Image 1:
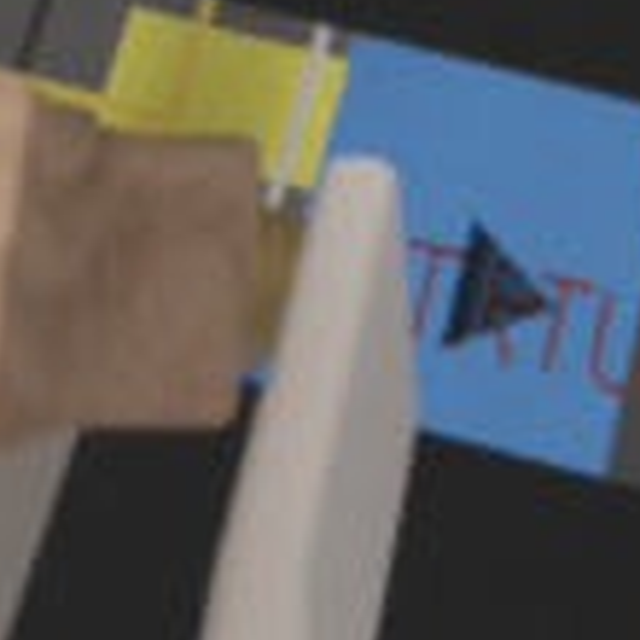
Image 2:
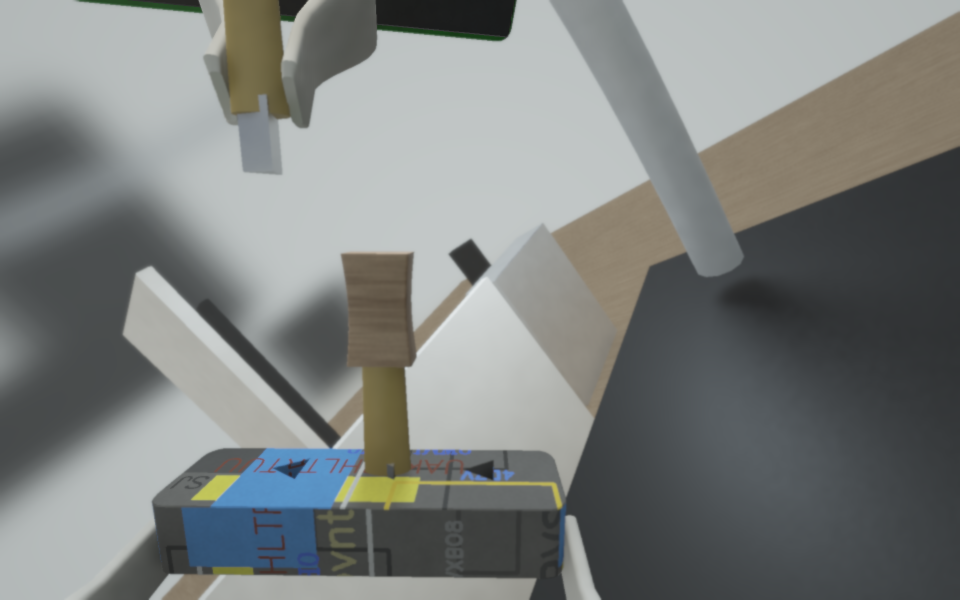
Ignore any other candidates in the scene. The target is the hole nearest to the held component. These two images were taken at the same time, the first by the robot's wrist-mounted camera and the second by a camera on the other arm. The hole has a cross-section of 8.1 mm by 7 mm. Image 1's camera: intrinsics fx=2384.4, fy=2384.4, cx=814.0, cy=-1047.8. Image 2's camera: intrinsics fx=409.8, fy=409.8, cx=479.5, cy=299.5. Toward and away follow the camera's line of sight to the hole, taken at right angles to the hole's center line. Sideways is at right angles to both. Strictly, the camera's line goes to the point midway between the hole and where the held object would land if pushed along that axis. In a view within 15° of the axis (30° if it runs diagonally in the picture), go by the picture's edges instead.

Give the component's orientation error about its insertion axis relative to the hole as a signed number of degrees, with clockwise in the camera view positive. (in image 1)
-13°
